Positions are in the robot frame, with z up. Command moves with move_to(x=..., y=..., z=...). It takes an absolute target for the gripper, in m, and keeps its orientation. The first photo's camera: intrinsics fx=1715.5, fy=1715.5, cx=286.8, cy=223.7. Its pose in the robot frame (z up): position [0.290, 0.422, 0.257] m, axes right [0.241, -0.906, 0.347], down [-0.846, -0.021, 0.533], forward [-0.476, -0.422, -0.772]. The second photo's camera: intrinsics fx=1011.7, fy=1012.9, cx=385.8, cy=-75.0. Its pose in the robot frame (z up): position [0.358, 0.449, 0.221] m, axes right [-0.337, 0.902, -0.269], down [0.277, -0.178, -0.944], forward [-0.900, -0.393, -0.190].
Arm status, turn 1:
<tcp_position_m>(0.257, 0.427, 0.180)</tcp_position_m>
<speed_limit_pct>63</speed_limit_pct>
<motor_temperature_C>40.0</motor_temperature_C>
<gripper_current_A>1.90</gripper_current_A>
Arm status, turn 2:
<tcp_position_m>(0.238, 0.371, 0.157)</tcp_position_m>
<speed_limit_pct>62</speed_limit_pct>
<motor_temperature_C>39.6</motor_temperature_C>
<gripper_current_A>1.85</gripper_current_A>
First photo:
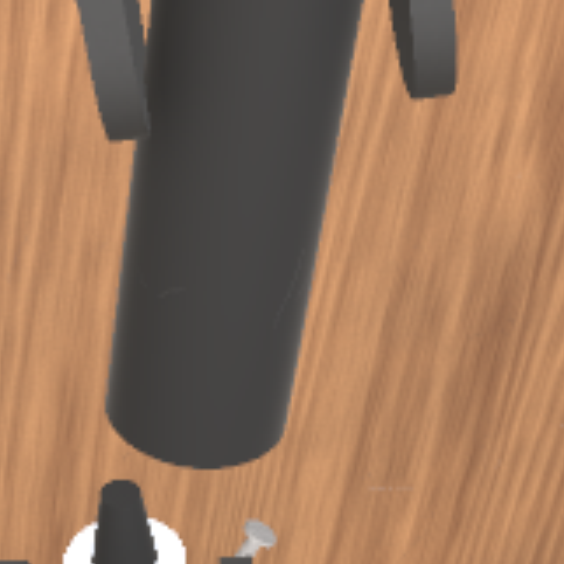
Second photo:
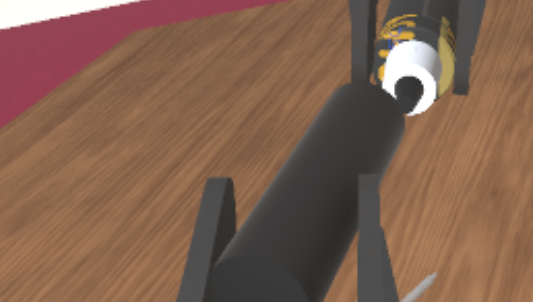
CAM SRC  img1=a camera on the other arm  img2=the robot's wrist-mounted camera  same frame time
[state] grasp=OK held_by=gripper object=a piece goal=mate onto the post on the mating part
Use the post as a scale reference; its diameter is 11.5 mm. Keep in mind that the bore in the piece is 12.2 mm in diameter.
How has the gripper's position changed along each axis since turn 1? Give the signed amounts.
(-0.019, -0.056, -0.023)
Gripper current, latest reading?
1.85 A
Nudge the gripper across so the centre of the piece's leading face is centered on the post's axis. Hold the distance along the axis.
move_to(x=0.237, y=0.377, z=0.154)
